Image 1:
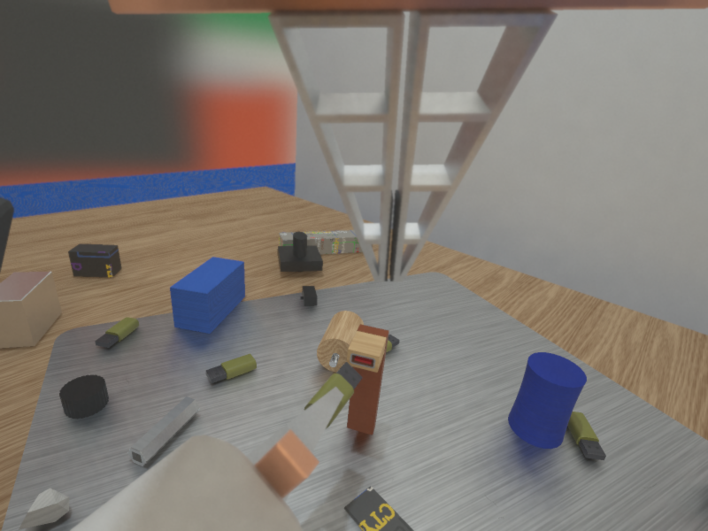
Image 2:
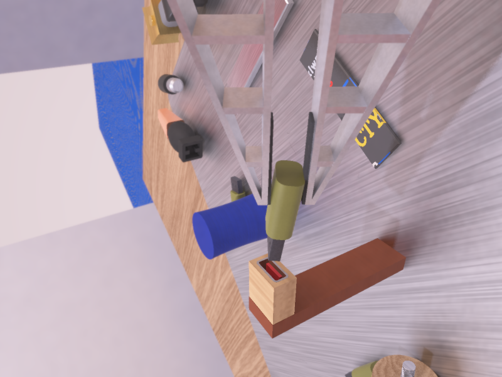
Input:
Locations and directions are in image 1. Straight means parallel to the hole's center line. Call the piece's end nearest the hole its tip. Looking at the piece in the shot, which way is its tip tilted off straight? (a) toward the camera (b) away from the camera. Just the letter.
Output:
a
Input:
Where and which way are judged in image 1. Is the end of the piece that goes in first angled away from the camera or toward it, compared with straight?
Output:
toward
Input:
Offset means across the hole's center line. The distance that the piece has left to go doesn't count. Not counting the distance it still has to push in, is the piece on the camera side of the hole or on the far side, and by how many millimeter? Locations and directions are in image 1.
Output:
On the camera side, 0.7 mm.
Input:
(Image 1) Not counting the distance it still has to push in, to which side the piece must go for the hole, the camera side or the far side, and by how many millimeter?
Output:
To the far side, 0.7 mm.
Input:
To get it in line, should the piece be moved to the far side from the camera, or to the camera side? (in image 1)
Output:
To the far side from the camera, 0.7 mm.
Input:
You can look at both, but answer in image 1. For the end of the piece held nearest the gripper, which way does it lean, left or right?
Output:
left
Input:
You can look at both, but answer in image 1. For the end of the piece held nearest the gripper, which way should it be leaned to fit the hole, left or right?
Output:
right
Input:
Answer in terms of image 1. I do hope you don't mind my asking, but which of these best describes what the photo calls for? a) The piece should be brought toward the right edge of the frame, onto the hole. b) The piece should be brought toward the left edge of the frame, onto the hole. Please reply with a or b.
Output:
a
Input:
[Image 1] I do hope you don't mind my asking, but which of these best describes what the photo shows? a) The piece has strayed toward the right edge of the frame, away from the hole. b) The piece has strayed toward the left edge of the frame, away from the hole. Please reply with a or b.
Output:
b
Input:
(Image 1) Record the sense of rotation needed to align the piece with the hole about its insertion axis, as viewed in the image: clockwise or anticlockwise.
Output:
anticlockwise
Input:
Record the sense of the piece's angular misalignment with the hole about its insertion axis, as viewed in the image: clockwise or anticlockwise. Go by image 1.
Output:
clockwise
